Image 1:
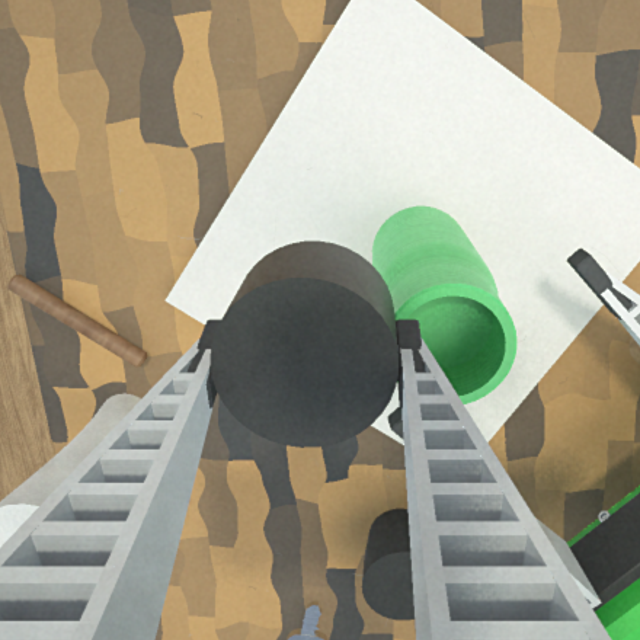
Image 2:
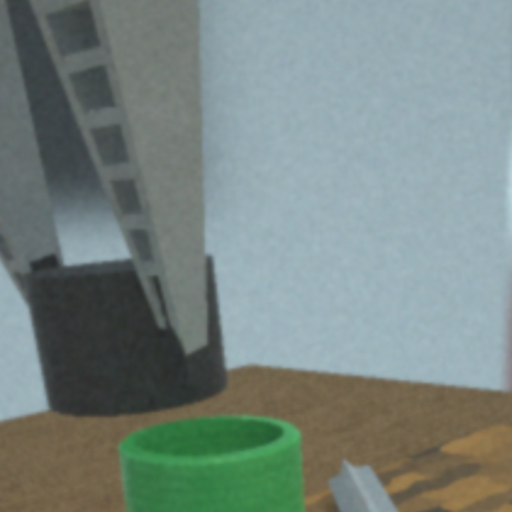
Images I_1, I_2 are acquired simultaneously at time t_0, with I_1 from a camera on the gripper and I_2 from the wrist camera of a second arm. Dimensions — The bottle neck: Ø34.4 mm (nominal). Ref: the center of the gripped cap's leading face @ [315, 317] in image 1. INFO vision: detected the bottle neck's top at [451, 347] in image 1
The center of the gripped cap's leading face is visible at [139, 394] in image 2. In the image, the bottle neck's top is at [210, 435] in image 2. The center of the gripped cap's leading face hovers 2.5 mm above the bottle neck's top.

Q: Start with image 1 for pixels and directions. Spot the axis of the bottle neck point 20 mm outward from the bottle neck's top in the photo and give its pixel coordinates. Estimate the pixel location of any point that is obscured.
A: [462, 381]
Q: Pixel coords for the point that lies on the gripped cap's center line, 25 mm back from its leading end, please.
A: [305, 361]
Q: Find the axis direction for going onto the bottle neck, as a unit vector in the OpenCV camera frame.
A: [0.00, -0.30, 0.95]
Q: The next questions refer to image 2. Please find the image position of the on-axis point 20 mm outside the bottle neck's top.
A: [200, 328]
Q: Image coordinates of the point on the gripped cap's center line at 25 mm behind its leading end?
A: [121, 277]
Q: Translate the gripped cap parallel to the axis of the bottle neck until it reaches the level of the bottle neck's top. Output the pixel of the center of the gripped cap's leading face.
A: [140, 405]
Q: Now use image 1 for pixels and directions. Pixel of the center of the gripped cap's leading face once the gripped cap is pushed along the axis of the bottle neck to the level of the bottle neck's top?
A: [315, 313]
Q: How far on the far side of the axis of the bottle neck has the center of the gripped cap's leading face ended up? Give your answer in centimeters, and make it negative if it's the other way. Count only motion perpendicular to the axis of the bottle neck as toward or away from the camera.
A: -1.23
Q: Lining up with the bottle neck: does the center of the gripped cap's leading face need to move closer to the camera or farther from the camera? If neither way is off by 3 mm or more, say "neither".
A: Farther
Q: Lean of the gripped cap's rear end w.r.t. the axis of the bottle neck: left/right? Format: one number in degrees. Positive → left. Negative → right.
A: 1
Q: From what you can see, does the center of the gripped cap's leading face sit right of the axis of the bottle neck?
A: No
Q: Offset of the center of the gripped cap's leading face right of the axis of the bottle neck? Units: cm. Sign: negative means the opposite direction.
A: -3.37
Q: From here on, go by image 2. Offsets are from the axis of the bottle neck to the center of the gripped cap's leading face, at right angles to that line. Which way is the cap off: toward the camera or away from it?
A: Away from the camera, 33.3 mm.
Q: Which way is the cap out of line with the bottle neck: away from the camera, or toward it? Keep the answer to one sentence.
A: It is out of line away from the camera.
